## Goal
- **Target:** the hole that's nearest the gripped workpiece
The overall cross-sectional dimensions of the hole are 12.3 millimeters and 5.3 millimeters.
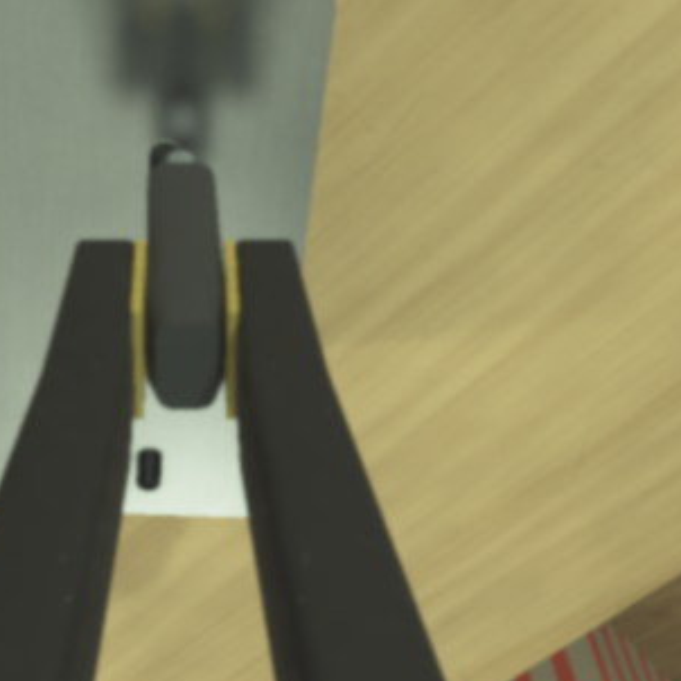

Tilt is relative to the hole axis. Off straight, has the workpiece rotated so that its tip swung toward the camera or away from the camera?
Away from the camera
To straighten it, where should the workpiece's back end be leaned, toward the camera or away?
It should be leaned away from the camera.
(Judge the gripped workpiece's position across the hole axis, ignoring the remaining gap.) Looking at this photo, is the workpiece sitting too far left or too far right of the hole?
It's sitting too far right.
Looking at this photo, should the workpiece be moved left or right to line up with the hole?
It should be moved left.
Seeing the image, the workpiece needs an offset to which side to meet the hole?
The left
